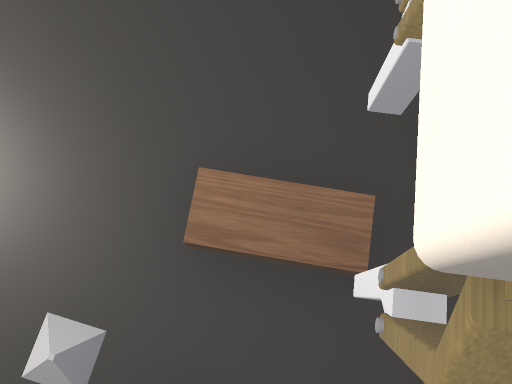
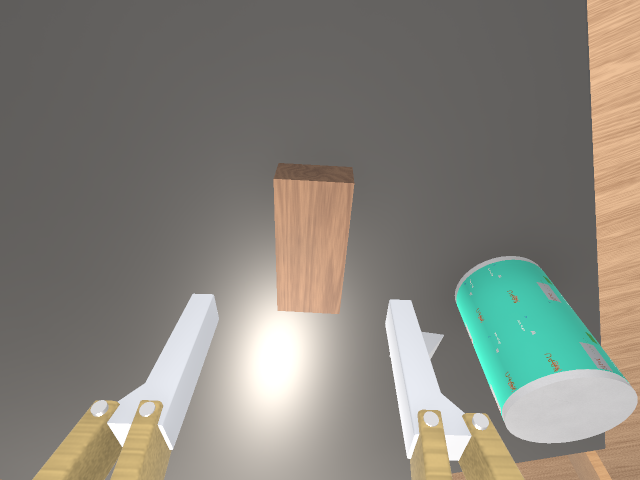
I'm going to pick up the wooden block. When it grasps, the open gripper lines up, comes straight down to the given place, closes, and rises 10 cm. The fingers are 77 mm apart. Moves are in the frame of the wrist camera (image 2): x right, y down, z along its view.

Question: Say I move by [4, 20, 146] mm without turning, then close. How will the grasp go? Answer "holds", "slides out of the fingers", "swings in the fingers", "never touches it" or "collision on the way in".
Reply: holds

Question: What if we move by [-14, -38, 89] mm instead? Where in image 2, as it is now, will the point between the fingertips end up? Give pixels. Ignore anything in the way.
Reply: [287, 230]

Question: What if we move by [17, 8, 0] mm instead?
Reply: [339, 327]

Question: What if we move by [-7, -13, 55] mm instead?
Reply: [294, 270]

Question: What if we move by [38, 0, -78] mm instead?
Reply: [447, 376]

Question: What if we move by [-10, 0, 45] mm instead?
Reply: [287, 294]

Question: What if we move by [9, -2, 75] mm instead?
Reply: [321, 283]

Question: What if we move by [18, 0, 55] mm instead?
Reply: [335, 291]

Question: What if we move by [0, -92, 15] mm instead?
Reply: [303, 118]
